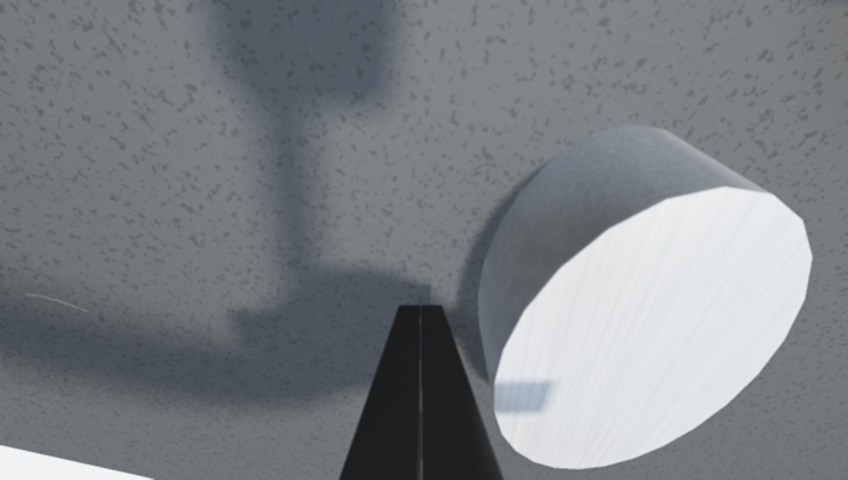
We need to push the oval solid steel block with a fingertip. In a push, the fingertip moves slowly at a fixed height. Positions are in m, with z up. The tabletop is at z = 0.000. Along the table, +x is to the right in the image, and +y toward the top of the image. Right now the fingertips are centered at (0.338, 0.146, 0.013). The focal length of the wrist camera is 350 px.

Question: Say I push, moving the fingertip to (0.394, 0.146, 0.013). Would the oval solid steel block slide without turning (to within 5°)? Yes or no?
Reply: Yes

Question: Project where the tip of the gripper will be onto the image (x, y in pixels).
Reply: (571, 313)

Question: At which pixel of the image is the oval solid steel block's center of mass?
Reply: (599, 330)

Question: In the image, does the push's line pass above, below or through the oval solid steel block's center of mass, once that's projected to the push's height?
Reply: Through it

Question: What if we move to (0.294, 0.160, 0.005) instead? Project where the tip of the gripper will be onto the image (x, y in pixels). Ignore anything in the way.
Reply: (296, 272)

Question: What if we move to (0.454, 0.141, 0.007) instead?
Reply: (717, 307)

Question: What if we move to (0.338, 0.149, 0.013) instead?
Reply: (420, 308)
